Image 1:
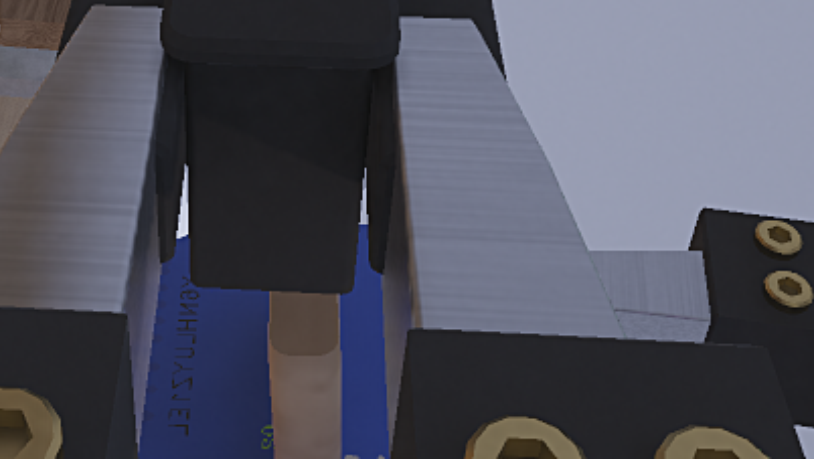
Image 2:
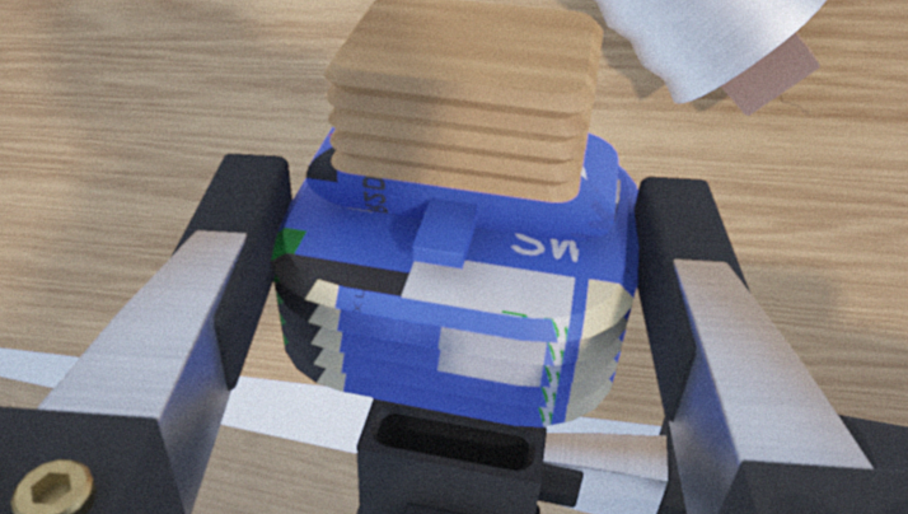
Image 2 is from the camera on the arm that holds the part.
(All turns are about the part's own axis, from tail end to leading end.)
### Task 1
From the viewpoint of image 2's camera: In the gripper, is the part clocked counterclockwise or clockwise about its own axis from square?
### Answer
Clockwise
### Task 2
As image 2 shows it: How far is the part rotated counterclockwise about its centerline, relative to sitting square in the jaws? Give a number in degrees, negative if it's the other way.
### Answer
-9
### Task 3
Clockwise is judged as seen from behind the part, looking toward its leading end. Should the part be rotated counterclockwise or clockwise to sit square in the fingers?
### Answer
Counterclockwise
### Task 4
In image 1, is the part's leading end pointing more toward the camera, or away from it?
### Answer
Toward
